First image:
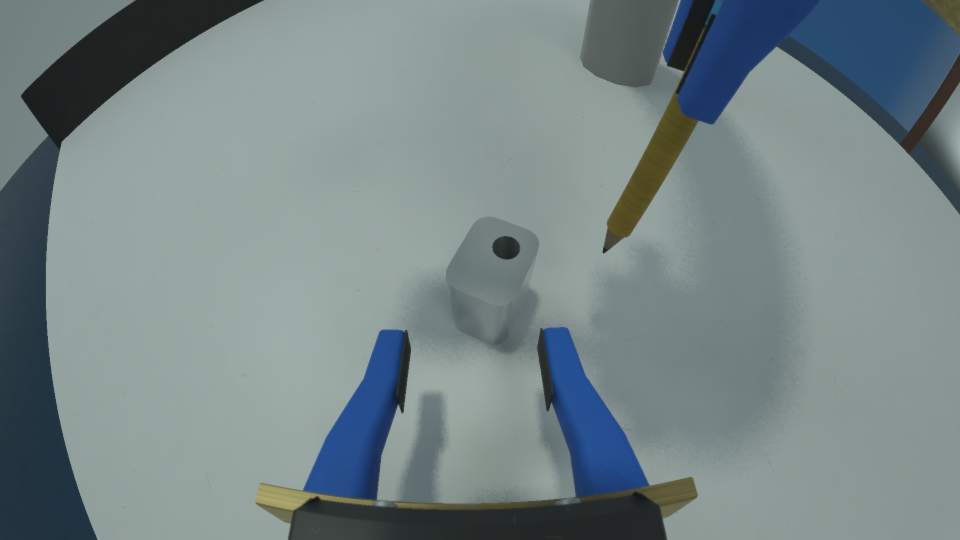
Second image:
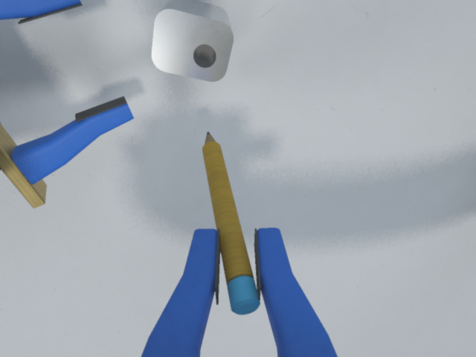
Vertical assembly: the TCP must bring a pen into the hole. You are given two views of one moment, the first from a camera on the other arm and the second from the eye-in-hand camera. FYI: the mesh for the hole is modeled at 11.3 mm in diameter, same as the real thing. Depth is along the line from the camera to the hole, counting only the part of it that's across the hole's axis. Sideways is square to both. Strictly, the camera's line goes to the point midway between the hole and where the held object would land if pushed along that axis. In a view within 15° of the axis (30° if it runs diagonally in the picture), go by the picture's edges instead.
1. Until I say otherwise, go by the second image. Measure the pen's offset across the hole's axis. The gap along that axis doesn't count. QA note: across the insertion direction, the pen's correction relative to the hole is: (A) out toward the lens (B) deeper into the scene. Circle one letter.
A

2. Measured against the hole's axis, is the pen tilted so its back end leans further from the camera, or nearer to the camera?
Further

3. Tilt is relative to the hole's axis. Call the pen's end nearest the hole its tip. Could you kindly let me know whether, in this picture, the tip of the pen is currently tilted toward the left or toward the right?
The tip is tilted toward the left.

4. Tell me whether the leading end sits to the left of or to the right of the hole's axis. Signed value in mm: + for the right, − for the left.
1.8

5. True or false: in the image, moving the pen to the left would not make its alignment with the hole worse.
True

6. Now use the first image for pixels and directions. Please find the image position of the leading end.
(603, 252)

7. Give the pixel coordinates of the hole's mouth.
(506, 247)

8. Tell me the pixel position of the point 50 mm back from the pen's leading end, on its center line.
(663, 150)

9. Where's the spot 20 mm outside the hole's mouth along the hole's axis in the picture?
(509, 216)

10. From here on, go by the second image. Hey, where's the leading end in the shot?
(208, 132)

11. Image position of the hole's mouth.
(204, 56)

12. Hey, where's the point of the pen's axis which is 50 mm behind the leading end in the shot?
(222, 199)

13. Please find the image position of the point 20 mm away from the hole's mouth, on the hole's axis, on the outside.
(204, 69)

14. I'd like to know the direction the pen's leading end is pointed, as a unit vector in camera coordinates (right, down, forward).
[-0.19, -0.68, 0.71]

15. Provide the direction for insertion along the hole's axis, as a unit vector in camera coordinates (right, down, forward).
[-0.08, -0.60, 0.80]

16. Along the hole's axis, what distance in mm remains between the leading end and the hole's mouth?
8.6 mm

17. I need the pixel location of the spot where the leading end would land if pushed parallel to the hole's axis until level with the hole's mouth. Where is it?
(207, 125)

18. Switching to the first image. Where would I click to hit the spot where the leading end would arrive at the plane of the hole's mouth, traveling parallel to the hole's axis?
(597, 264)
